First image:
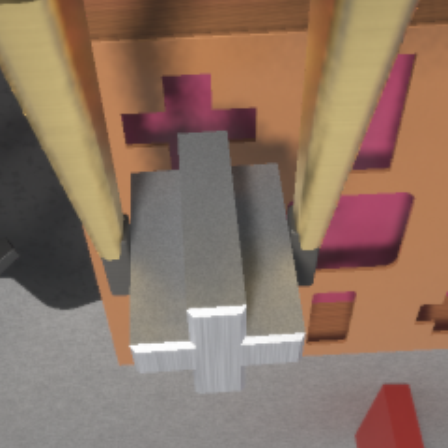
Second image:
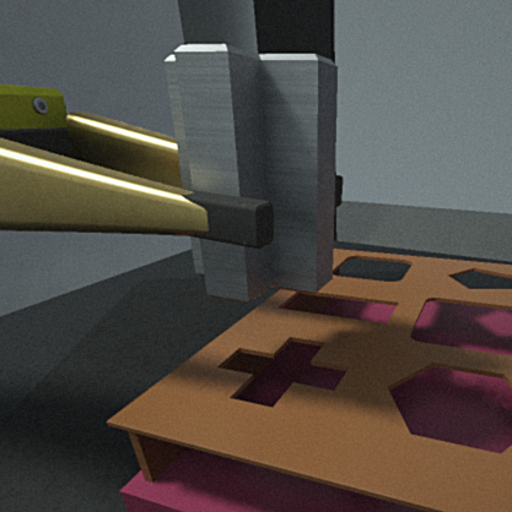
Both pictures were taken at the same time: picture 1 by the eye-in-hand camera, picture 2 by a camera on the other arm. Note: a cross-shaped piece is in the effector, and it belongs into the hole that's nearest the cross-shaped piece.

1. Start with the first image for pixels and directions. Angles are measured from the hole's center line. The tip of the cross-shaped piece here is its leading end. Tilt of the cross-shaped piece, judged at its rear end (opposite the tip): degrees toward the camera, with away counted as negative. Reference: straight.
-2°

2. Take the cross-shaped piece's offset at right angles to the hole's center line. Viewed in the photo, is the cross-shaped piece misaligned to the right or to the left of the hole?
Right

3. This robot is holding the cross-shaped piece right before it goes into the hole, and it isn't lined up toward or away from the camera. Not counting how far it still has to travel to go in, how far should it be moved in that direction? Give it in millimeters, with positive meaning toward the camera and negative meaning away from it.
-6 mm

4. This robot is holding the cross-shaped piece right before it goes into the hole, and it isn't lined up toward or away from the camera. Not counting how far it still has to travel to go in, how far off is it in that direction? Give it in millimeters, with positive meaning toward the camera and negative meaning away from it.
+6 mm

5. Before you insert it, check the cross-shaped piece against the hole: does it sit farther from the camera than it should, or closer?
Closer
